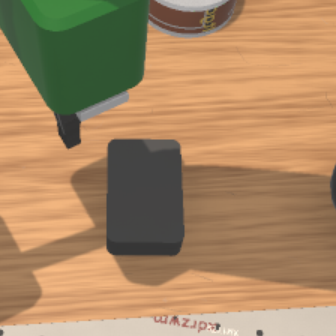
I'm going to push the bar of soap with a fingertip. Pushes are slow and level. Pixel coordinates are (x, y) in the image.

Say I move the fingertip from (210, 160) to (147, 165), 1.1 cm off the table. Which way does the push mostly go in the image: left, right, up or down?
left

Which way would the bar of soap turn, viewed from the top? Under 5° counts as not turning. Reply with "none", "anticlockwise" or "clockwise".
anticlockwise
